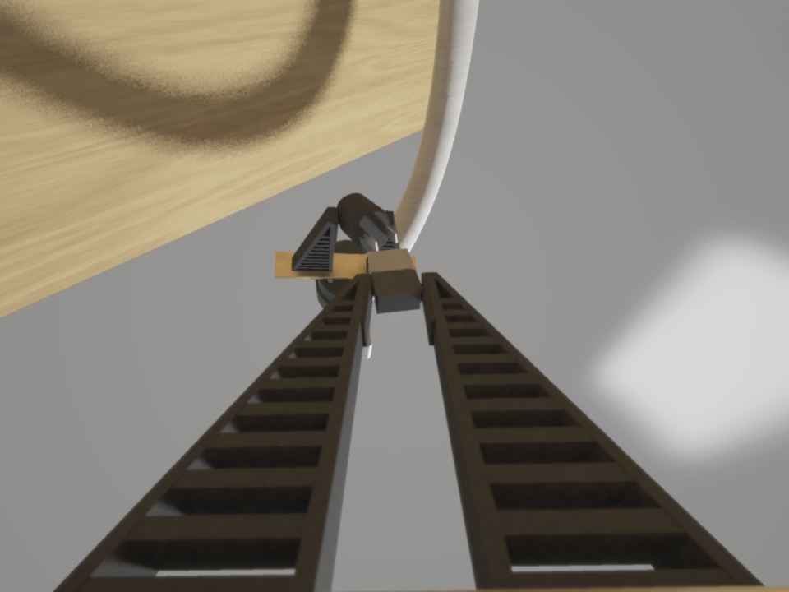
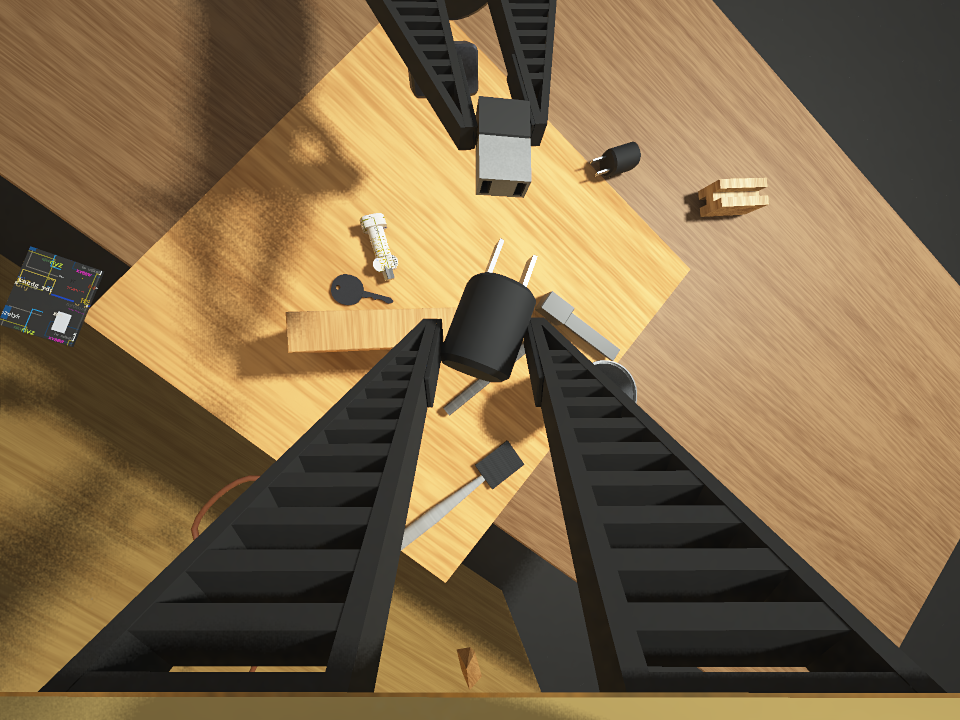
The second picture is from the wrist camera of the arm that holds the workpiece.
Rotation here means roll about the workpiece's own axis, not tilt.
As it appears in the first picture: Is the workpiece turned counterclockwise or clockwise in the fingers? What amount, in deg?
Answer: counterclockwise, 16°
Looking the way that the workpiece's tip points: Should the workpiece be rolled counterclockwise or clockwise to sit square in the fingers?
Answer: counterclockwise
